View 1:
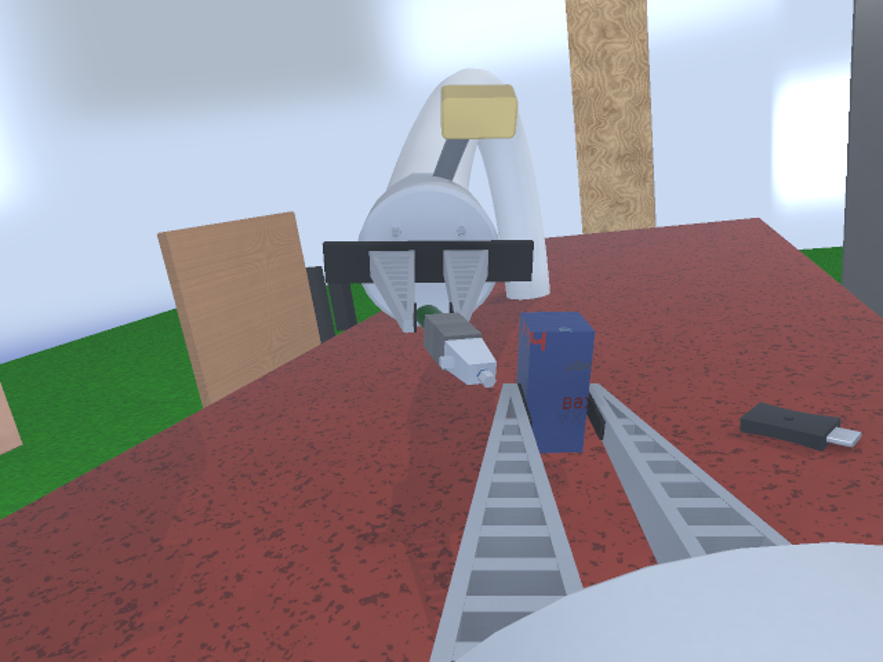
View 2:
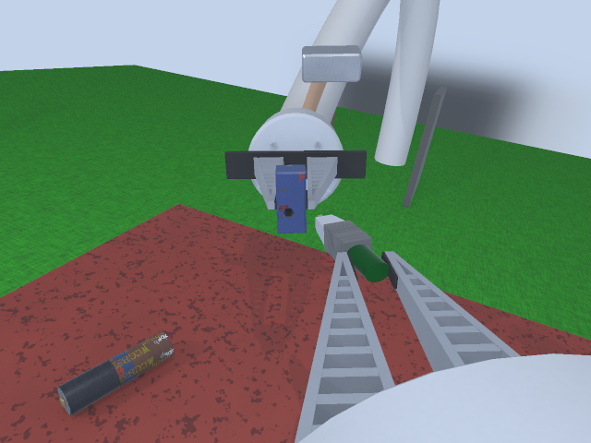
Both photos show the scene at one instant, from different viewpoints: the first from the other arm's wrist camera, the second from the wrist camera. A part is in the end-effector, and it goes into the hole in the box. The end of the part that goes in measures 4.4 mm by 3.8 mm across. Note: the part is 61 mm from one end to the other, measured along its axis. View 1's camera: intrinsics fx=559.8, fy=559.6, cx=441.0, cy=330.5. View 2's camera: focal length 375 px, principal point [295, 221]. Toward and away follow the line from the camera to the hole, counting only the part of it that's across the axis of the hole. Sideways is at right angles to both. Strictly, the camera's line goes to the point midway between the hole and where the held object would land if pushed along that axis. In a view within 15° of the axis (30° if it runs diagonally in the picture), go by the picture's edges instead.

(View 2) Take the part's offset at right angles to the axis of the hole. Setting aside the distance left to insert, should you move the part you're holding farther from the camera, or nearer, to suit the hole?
Nearer

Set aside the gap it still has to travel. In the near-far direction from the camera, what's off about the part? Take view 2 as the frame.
It's too far from the camera.

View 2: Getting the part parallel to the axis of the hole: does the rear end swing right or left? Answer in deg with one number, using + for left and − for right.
16

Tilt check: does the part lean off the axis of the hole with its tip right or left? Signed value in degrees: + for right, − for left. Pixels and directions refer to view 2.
-16

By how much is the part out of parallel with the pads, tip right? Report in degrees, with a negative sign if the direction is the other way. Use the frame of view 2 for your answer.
-16

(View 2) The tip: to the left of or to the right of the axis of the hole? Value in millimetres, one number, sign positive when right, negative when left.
15.7
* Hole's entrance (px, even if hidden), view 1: [548, 383]
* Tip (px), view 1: [489, 381]
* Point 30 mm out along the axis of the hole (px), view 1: [528, 343]
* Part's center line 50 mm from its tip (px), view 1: [436, 324]
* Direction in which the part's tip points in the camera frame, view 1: [0.32, 0.34, -0.88]
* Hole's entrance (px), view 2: [288, 212]
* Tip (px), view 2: [319, 218]
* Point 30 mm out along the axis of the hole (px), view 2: [288, 235]
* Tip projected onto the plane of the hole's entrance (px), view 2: [319, 214]
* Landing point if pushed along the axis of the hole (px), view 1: [491, 389]
